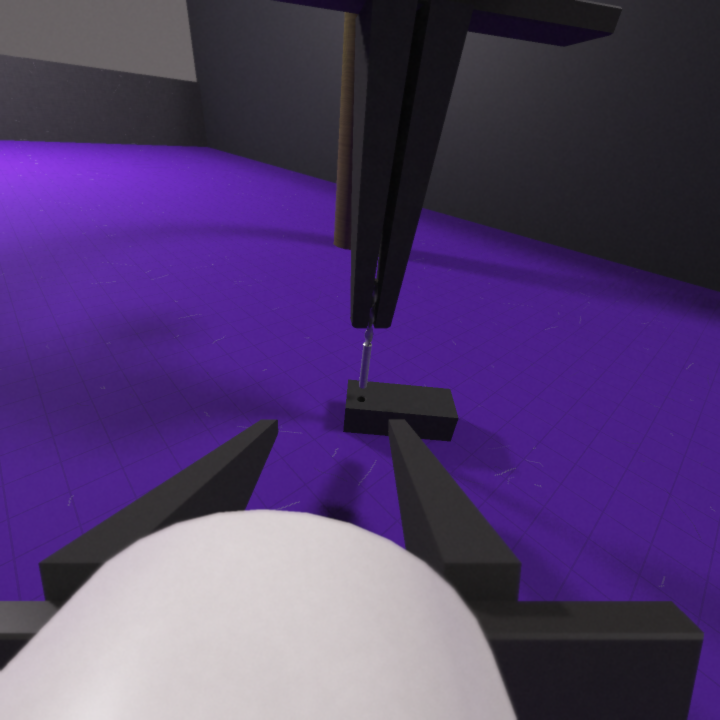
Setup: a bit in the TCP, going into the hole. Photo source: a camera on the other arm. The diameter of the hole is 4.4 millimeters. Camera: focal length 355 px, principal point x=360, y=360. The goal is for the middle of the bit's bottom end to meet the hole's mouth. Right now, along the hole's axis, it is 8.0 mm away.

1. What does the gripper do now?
It's lined up and straight, so push it straight in.
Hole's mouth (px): x=361, y=398
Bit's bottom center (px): x=362, y=386
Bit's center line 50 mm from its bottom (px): x=373, y=294
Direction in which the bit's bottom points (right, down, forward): [-0.09, 0.82, 0.56]
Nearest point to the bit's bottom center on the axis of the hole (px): x=362, y=386
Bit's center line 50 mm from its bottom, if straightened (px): x=373, y=294
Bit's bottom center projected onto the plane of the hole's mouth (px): x=361, y=398
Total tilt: 0 degrees
